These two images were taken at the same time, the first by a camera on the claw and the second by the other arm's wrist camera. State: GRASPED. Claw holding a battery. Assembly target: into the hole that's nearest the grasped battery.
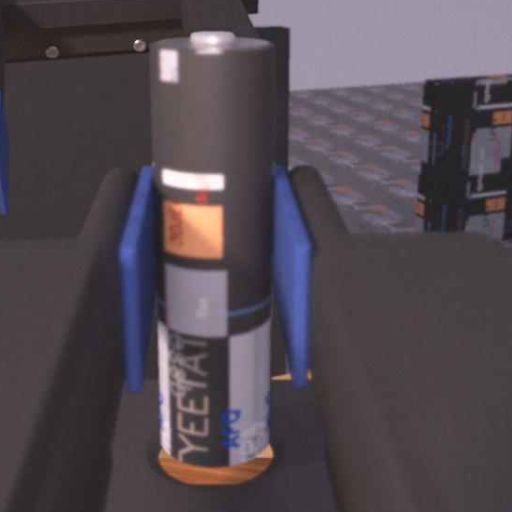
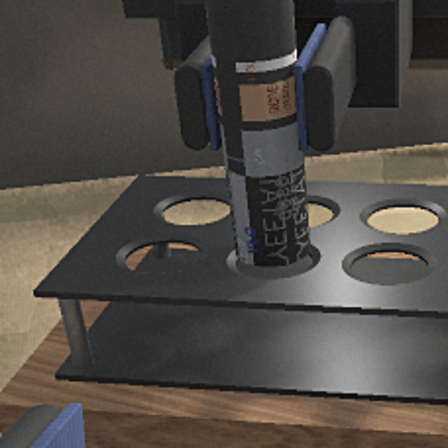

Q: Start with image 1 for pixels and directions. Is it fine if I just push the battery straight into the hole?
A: Yes. It's lined up and straight, so guide it straight in.
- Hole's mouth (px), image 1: [215, 446]
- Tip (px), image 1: [215, 437]
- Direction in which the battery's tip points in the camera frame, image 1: [-0.01, 0.96, 0.27]
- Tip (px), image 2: [273, 251]
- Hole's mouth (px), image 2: [274, 258]
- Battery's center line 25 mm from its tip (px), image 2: [263, 151]
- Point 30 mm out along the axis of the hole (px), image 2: [263, 137]
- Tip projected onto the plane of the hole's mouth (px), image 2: [273, 258]
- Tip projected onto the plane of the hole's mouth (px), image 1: [215, 446]

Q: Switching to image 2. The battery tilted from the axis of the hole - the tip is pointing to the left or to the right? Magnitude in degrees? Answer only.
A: Right, 0.4°
